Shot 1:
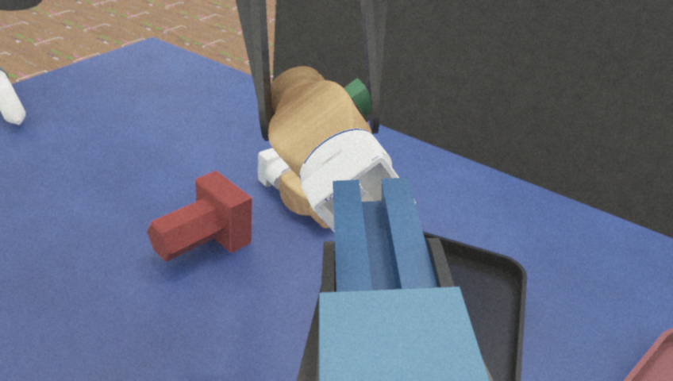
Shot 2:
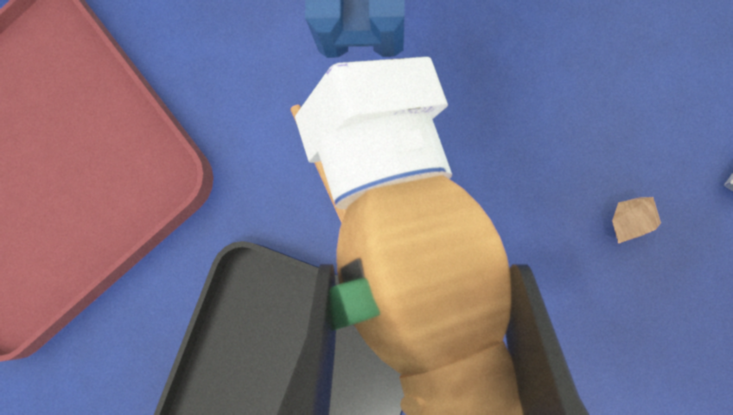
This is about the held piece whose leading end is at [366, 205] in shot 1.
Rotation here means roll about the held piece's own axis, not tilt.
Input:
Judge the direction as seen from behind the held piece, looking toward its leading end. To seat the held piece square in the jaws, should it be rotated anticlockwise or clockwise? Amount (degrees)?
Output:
Anticlockwise, 27.9 degrees
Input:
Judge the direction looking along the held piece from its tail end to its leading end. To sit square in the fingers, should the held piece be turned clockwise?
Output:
No
